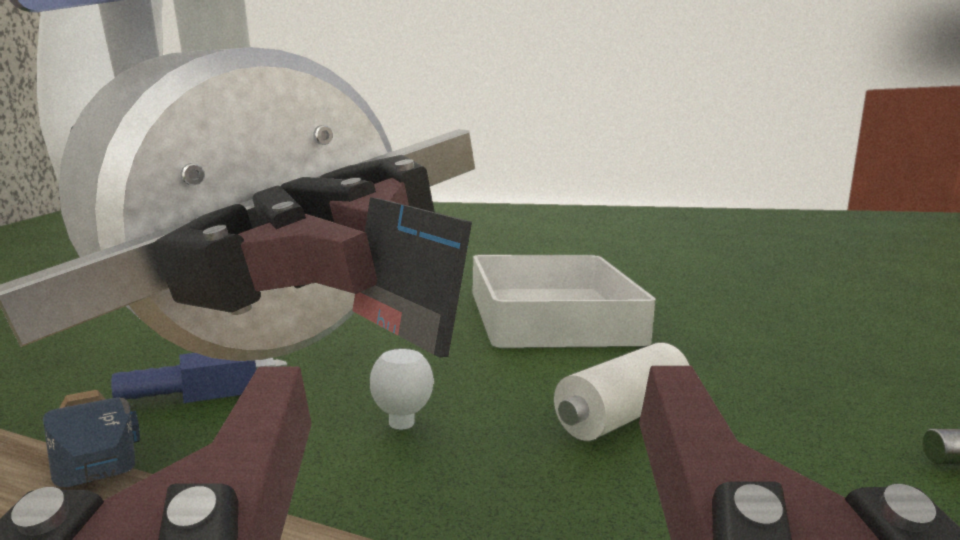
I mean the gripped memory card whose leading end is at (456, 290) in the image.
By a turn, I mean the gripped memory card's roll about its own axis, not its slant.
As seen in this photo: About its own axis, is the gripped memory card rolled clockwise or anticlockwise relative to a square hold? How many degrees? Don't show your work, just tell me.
25° clockwise

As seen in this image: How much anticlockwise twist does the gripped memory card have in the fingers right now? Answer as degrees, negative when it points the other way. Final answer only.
-25

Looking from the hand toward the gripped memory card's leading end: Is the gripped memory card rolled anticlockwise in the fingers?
yes

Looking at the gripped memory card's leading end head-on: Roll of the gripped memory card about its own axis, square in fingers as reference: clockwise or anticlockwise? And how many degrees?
25° clockwise

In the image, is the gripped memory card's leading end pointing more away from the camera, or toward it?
toward
